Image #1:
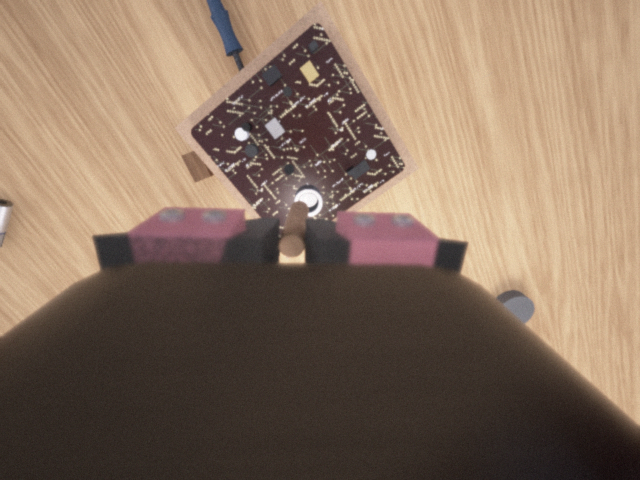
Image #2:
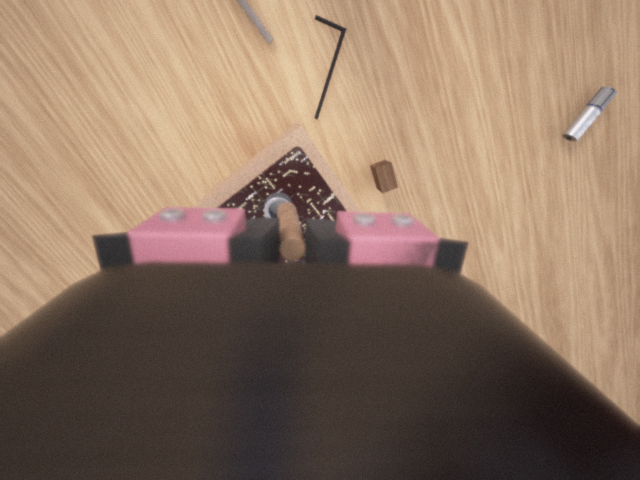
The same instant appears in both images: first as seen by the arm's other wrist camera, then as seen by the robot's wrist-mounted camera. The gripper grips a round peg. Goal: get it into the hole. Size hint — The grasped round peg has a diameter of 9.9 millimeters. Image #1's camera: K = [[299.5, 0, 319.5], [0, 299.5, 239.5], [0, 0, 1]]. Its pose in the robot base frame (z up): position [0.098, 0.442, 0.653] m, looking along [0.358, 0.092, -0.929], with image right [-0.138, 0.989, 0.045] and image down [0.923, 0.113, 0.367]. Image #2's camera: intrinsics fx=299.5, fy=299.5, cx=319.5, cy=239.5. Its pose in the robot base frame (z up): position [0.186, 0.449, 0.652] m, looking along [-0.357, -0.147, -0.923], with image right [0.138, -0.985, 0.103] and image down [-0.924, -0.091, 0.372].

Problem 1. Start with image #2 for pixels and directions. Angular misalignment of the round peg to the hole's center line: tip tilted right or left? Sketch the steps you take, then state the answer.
Tip at (286, 210)
50 mm back along its center line: (293, 249)
If it were straight, that would be at (287, 249)
The difference has a component of 6.0 px right
At about 2.71 px/mm, that's 6.0 / 2.71 = 2.2 mm
Its back end leans asin(2.2 / 50) = 3° that way, so its tip points left
Answer: left
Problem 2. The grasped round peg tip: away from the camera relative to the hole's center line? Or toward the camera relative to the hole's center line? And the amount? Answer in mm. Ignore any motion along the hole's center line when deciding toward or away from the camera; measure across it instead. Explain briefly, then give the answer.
Image #2: tip at (286, 210), hole at (278, 211)
Image #1: tip at (299, 209), hole at (308, 203)
Let g be the gap along the axis, d the offset away from image #2's camera, and s the offset to the right in image #2
s ≈ 4.5 mm
In image #2 it looks -0.8 mm out along the axis: 0.28 g + 0.96 d - 0.05 s = -0.8
In image #1 it looks 3.2 mm out along the axis: 0.25 g - 0.96 d - 0.1 s = 3.2
Solving: g = 5.8 mm, d = -2.3 mm
Answer: toward, 2.3 mm
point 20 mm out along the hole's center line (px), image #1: (308, 213)
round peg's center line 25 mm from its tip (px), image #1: (296, 224)
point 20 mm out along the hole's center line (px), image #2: (277, 223)
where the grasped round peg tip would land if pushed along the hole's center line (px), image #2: (286, 207)
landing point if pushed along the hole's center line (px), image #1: (299, 206)
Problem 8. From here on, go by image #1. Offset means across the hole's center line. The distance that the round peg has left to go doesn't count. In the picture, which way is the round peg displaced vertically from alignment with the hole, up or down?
Down
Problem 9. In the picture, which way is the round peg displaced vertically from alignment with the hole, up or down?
Down
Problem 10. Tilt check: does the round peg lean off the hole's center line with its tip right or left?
right
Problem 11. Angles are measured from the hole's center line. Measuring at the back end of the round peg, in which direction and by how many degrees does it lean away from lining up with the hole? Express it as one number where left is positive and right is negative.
+3°
